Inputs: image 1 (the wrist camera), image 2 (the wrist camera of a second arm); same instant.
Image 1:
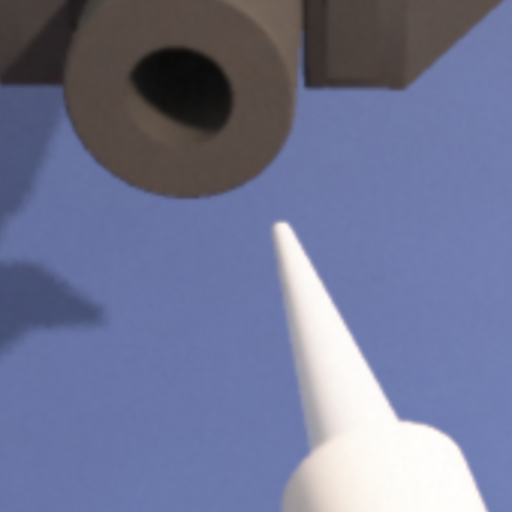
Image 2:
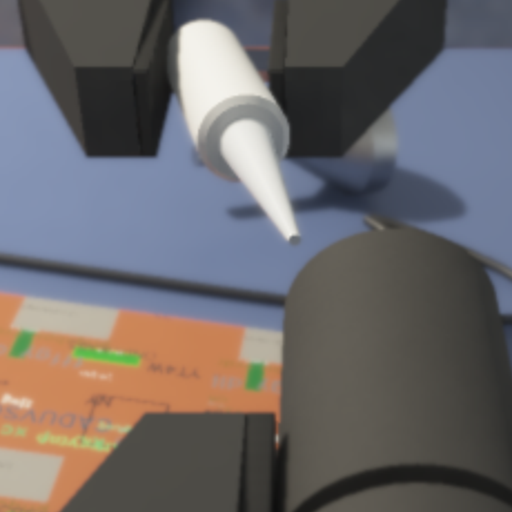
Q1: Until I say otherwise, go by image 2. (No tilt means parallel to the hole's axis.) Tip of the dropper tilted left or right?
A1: Right
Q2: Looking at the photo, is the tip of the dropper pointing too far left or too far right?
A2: It's pointing too far right.
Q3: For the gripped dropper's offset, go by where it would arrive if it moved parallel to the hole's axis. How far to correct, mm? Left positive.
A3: -9.9 mm
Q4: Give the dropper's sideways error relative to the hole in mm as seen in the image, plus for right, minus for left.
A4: -9.9 mm
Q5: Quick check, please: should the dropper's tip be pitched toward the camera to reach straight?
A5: No
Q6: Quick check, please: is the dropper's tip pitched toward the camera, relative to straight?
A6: Yes
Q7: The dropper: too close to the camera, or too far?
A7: Too far
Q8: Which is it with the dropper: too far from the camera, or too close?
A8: Too far from the camera, 3.0 mm.
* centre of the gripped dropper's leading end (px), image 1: [280, 229]
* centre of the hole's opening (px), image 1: [179, 97]
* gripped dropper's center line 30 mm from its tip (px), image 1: [370, 483]
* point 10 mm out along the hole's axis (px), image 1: [168, 147]
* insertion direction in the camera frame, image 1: [-0.01, -0.58, 0.81]
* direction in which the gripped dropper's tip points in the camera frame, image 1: [-0.25, -0.66, 0.71]
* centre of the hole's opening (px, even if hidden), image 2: [390, 315]
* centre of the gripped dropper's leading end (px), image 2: [294, 240]
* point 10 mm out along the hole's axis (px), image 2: [385, 257]
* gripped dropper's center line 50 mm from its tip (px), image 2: [220, 92]
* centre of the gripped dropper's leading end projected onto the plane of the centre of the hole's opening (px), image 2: [291, 341]
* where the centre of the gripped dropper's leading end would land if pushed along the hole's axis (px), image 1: [288, 131]
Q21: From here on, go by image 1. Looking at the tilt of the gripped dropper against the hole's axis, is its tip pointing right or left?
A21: left
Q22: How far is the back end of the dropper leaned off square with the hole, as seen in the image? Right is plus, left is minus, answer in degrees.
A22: 15°
